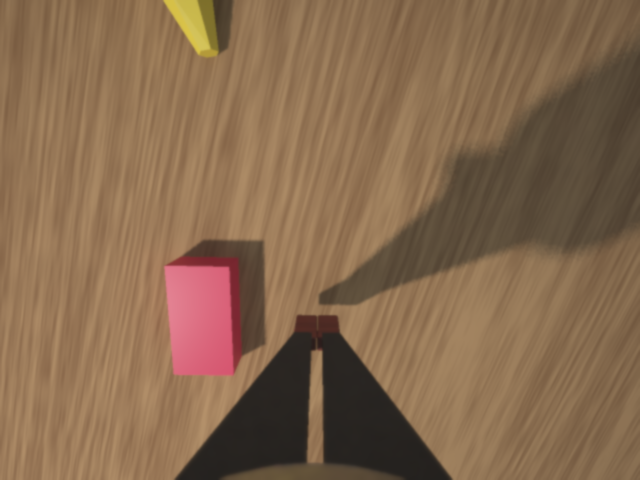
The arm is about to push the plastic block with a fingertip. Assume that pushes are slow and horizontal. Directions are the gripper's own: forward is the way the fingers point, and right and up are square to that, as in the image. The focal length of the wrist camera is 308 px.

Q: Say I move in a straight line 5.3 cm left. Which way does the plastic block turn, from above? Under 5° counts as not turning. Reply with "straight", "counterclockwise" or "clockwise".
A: straight
